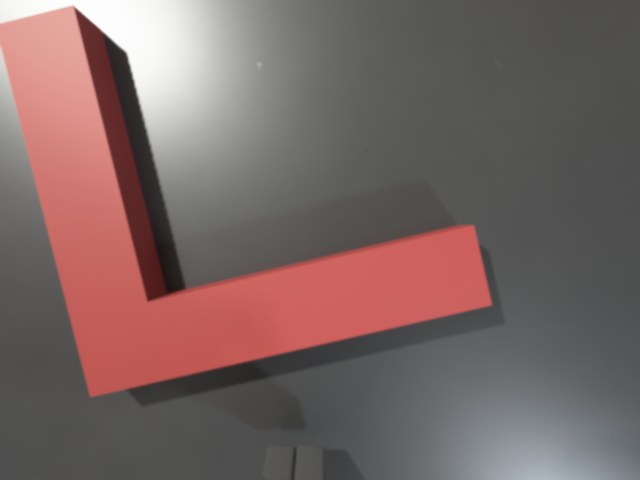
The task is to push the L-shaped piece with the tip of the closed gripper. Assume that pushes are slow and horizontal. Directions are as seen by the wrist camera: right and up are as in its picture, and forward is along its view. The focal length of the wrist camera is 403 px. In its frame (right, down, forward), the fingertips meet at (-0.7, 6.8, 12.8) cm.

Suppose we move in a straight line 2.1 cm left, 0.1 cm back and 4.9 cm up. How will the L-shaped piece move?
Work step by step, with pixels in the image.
The push goes from (296, 454) to (228, 302).
In the image, it goes mostly up.
The center of mass is at (199, 248).
The push's line passes through the center of mass.
Pushing up, through the center of mass, slides it with almost no turn.
Answer: It slides along with almost no turn.
